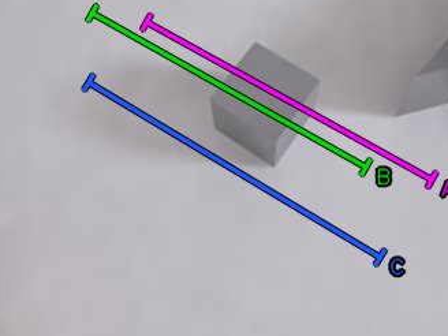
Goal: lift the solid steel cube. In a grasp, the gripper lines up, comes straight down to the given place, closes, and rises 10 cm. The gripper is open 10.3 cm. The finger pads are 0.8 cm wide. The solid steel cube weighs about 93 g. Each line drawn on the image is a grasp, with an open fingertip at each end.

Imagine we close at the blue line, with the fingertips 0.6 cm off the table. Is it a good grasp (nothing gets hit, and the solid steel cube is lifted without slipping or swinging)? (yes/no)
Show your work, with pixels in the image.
Open fingertips: [88, 82] and [380, 257]
Way in: clear.
Between the pads: nothing. They close 0.5 cm to the side of it.
Answer: no
